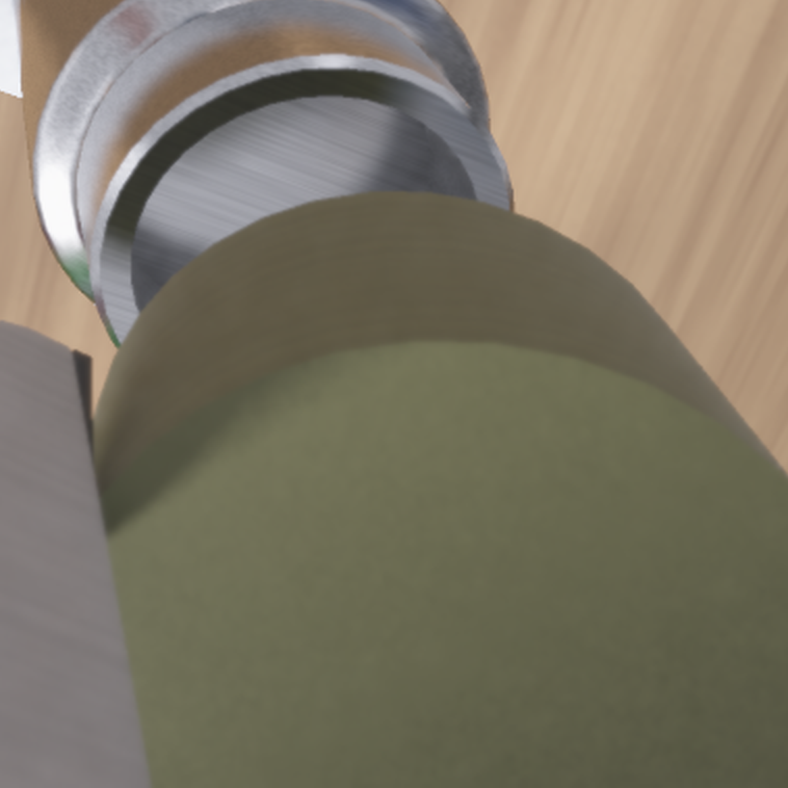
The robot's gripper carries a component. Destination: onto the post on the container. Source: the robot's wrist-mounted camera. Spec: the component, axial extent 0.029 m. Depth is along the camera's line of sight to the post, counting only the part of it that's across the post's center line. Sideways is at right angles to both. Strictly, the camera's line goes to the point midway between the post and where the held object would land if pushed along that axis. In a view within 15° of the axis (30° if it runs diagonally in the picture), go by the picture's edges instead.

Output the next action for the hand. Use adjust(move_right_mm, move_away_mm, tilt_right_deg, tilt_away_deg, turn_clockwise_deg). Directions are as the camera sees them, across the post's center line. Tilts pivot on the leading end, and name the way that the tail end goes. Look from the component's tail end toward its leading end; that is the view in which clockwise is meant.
adjust(1.4, -0.8, 6, 17, 0)
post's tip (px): (306, 256)
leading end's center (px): (393, 484)
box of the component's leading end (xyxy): [90, 190, 716, 752]
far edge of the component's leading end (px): (500, 743)
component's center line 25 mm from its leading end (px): (437, 691)
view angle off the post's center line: 37°
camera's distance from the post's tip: 13.7 cm
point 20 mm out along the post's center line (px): (362, 377)
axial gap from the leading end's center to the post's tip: 3.2 cm
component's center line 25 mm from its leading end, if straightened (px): (516, 761)
